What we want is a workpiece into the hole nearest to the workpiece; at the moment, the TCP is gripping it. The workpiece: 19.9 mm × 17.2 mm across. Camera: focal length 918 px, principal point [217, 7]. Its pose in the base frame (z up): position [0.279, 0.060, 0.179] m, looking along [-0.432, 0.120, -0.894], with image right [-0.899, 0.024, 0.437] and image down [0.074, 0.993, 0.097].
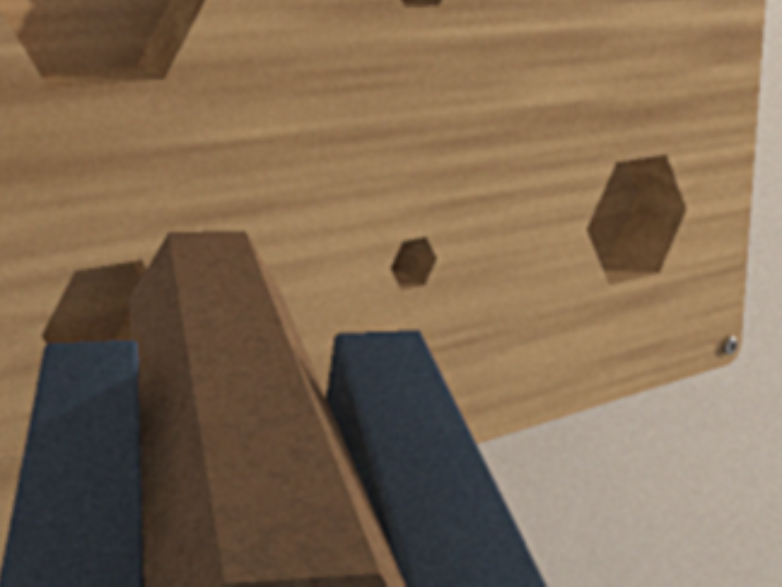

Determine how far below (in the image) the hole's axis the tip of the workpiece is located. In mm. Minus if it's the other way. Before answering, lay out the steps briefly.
Tip at [206, 295], hole at [108, 323]
Gap along the axis ≈ 34.5 mm
Pushed straight in, it lands at [116, 215]
Its miss has a component of 106.7 px toward the top of the picture
Scale that way ≈ 5.87 px/mm
Offset = 106.7 / 5.87 = 18.2 mm
Answer: -18.2
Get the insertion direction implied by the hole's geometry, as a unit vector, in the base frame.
[0.00, 0.00, -1.00]
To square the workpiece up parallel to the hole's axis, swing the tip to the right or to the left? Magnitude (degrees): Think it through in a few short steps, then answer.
Tip at [206, 295]
50 mm back along its center line: [270, 573]
If it were straight, that would be at [468, 527]
The difference has a component of 187.7 px to the left
At about 11.17 px/mm, that's 187.7 / 11.17 = 16.8 mm
Its rear end leans asin(16.8 / 50) = 20° that way, so its tip points to the right
Answer: Left, 20 degrees
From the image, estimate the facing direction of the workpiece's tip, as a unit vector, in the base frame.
[-0.34, 0.00, -0.94]
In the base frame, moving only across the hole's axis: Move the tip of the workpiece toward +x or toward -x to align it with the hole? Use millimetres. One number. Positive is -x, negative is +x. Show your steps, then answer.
Move to the right ≈ -1.5 mm, along [-1.00, 0.03, 0.00]
Move toward the bottom of the picture ≈ 18.2 mm, along [0.03, 1.00, 0.00]
x: -1.5 × -1.0 + 18.2 × 0.03 = 2.0 mm
Answer: -2.0
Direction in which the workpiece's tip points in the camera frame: [-0.11, -0.11, 0.99]
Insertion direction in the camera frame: [-0.44, -0.10, 0.89]
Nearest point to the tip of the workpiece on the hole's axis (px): [196, 430]
